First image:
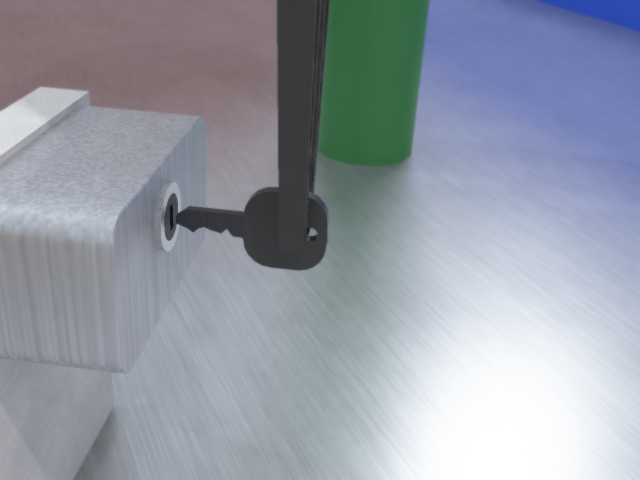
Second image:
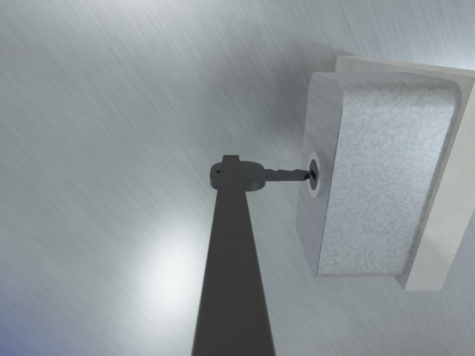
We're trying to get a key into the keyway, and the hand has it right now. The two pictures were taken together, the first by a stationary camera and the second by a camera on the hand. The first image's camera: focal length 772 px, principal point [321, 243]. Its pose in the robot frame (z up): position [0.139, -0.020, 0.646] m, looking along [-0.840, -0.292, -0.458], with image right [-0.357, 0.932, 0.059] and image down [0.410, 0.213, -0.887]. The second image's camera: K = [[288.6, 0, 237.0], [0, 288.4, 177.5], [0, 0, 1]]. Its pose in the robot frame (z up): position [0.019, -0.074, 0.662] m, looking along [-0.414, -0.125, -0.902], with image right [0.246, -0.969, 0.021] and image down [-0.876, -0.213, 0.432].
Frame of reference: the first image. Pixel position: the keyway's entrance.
[171, 216]

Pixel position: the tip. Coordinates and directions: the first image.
[177, 218]

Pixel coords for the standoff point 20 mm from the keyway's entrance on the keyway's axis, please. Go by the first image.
[245, 224]

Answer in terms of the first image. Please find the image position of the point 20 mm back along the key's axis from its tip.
[251, 225]

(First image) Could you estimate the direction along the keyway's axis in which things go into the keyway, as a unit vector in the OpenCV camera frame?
[-0.99, -0.10, 0.07]

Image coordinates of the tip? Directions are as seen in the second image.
[309, 174]

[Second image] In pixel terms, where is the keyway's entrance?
[313, 174]

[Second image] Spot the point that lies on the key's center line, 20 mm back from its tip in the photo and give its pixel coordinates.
[260, 175]

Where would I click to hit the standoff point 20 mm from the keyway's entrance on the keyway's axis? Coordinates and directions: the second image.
[264, 175]

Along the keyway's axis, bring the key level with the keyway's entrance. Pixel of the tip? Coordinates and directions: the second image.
[313, 174]

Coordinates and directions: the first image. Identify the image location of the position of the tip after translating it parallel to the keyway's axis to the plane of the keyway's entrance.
[171, 217]

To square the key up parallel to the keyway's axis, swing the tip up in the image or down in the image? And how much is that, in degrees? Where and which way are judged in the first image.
0 degrees
